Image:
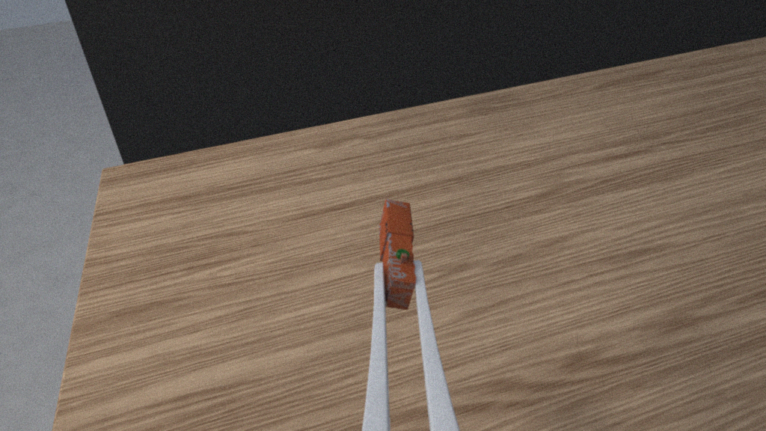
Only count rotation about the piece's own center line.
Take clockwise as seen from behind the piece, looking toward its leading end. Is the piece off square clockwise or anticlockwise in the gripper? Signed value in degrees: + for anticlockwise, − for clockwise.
-16

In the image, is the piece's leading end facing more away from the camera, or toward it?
away

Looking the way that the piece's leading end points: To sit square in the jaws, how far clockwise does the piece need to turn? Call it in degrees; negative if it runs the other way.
-16
